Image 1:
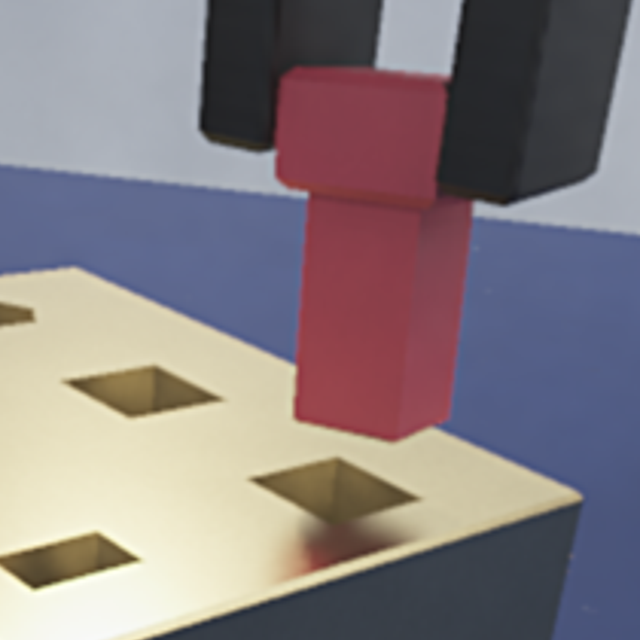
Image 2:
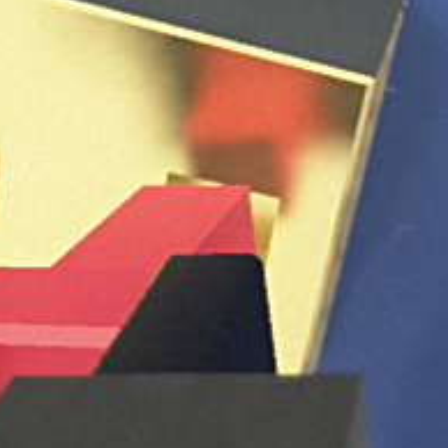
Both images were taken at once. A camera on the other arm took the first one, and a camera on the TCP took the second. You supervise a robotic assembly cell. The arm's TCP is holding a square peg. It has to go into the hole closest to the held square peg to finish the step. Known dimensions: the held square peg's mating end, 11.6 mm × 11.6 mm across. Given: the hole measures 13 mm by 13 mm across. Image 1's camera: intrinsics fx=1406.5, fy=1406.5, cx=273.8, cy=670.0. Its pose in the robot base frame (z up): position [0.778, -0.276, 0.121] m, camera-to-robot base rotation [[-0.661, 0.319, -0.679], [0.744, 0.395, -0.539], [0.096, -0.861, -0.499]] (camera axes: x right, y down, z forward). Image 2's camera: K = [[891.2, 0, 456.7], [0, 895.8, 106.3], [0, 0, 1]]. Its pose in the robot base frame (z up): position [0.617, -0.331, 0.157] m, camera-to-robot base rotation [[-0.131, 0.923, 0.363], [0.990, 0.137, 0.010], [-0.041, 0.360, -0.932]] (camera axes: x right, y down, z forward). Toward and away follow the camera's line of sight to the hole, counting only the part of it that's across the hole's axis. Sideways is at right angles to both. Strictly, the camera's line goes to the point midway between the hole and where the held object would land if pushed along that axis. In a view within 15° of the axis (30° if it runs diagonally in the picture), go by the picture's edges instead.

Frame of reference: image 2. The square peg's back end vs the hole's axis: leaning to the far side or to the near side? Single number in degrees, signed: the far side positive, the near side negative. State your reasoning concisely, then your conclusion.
If it were straight, the square peg would be seen about 34° from end-on
It's seen about 34° from end-on
Its back end leans 34 - 34 = 0°
So: 0
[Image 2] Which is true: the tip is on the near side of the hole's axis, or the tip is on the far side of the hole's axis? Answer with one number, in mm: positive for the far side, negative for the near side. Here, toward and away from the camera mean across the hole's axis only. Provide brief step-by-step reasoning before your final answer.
Image 2: tip at [203, 234], hole at [214, 234]
Image 1: tip at [371, 422], hole at [334, 489]
Let g be the gap along the axis, d the offset away from image 2's camera, and s the offset to the right in image 2
s ≈ -1.0 mm
In image 2 it looks 0.5 mm out along the axis: 0.56 g + 0.83 d + 0.01 s = 0.5
In image 1 it looks 7.0 mm out along the axis: 0.92 g - 0.18 d - 0.33 s = 7.0
Solving: g = 6.5 mm, d = -3.8 mm
So: -3.8
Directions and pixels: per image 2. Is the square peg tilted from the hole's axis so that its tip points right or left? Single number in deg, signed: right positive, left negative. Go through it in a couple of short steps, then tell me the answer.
Tip at [203, 234]
20 mm back along its center line: [115, 337]
If it were straight, that would be at [133, 348]
The difference has a component of 21.3 px left
At about 11.8 px/mm, that's 21.3 / 11.8 = 1.8 mm
Its back end leans asin(1.8 / 20) = 5° that way, so its tip points right
So: 5
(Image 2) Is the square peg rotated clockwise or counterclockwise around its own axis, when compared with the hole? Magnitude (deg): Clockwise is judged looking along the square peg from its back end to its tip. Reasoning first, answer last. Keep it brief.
Across its tip, its midline runs from [155, 233] to [252, 235]
Matched to the hole, that would run from [155, 219] to [252, 248]
So it's rolled about 17° counterclockwise
So: 17 degrees counterclockwise
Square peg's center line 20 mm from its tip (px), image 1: [390, 214]
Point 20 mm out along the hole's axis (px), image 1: [360, 291]
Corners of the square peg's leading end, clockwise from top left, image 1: [297, 422], [349, 402], [443, 422], [394, 444]
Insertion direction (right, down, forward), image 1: [-0.10, 0.86, 0.50]
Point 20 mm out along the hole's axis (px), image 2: [153, 338]
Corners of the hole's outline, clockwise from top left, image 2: [167, 171], [279, 199], [260, 294], [152, 267]
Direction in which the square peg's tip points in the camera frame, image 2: [0.11, -0.31, 0.94]
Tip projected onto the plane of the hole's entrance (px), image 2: [221, 205]
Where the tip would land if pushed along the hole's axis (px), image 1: [362, 482]
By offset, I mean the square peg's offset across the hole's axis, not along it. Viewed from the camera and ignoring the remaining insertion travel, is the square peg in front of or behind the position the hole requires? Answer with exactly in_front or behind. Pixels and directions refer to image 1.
behind
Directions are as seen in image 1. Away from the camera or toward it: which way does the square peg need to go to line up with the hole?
toward
